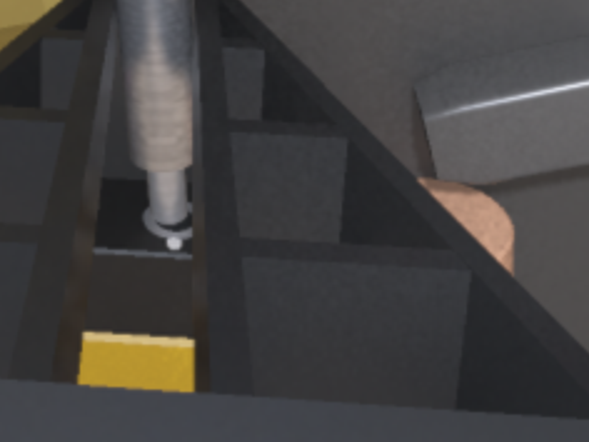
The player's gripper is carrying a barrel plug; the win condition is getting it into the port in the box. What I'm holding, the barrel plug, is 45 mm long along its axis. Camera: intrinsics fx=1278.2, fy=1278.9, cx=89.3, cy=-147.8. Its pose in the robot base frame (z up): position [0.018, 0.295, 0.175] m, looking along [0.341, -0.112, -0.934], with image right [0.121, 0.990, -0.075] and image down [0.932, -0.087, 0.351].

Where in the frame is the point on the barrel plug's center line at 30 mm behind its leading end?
(155, 33)
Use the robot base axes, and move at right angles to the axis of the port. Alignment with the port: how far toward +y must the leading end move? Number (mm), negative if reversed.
1
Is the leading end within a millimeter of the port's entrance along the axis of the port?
yes
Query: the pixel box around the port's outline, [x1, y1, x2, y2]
[154, 207, 194, 232]
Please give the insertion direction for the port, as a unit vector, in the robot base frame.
[0.99, -0.14, 0.00]
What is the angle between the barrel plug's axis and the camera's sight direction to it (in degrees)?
55°
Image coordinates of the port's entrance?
(174, 219)
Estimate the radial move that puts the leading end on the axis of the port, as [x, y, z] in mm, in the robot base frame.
[0.1, 0.8, -0.1]
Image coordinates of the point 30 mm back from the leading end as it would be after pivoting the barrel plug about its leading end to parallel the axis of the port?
(177, 35)
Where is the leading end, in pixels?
(169, 217)
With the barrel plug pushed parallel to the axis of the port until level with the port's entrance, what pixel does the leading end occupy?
(169, 219)
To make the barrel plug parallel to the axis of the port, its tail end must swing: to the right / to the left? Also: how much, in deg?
right, 6°
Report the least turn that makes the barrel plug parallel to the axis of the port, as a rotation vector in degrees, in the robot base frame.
[0, 1, -6]
